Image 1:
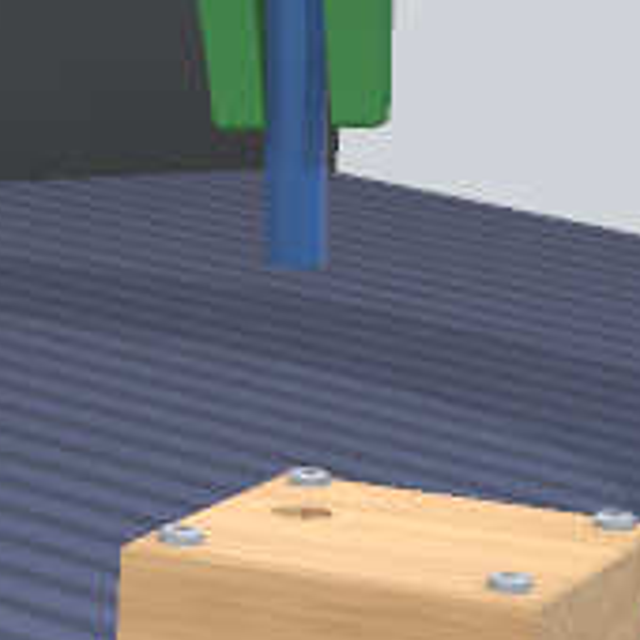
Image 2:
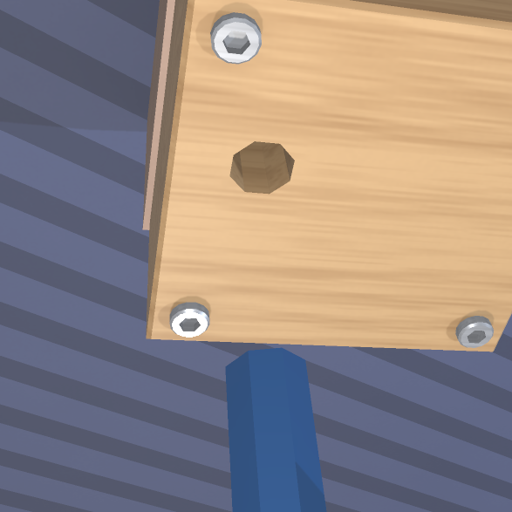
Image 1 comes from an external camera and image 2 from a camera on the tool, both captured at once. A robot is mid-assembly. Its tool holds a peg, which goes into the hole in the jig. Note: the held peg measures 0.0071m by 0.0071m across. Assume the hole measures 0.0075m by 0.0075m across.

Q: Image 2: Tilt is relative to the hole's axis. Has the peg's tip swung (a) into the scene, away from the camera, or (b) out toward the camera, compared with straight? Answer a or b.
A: b

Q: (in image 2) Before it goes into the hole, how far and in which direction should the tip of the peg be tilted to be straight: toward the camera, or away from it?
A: 5° away from the camera

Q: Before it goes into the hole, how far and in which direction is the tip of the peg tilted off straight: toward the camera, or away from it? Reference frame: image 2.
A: 5° toward the camera

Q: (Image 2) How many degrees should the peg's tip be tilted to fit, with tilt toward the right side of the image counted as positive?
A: -2°

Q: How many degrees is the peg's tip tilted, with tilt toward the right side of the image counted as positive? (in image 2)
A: 2°

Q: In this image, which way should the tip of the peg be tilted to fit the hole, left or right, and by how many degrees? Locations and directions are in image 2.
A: Left, 2 degrees

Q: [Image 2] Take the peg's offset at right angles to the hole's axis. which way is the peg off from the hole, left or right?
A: left
